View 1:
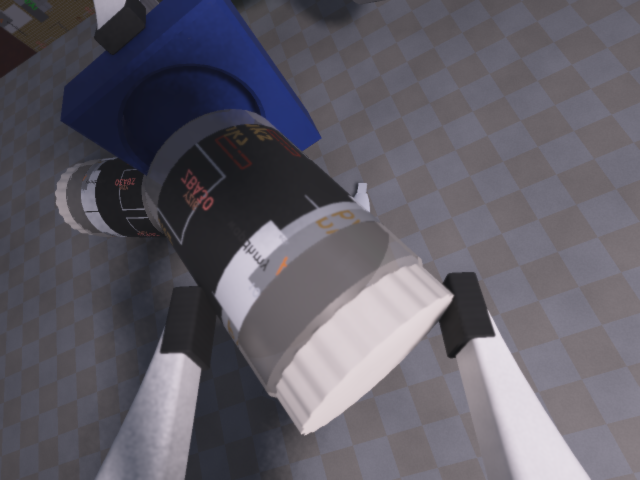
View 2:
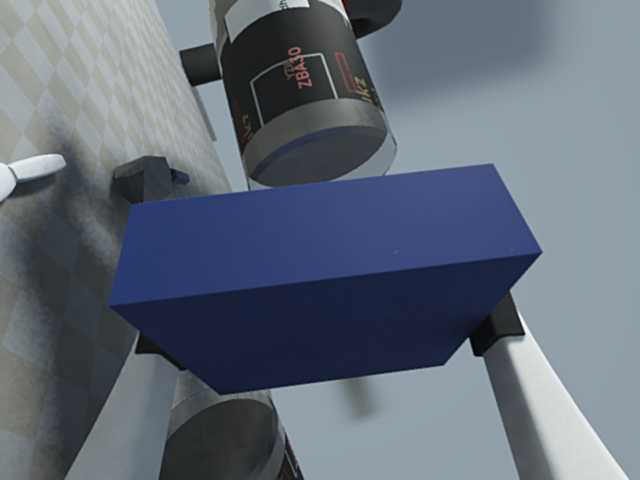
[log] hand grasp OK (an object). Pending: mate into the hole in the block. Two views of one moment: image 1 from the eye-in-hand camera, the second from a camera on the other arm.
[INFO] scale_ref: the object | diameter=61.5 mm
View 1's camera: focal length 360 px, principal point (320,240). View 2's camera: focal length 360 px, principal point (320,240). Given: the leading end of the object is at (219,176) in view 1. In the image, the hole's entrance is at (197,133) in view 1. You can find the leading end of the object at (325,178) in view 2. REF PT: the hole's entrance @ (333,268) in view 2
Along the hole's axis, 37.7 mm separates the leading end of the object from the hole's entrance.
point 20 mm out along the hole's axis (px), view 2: (326,224)
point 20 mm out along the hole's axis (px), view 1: (204,160)
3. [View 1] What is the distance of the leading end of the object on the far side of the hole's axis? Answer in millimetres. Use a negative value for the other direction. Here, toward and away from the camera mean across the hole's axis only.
-5.1
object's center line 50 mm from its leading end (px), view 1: (286,254)
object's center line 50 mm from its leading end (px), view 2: (294,81)
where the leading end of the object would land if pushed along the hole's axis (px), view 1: (206,122)
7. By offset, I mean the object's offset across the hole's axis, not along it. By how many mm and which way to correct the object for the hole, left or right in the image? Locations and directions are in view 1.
4.8 mm left
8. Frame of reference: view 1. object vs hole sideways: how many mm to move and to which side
4.8 mm, left
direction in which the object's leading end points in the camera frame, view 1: [-0.61, -0.64, 0.46]
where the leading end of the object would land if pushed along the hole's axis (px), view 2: (338,257)
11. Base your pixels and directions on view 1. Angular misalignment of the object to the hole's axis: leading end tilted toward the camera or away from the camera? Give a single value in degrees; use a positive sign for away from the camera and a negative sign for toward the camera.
+2
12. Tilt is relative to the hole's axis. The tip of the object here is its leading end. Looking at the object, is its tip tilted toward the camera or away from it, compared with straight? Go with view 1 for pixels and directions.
away
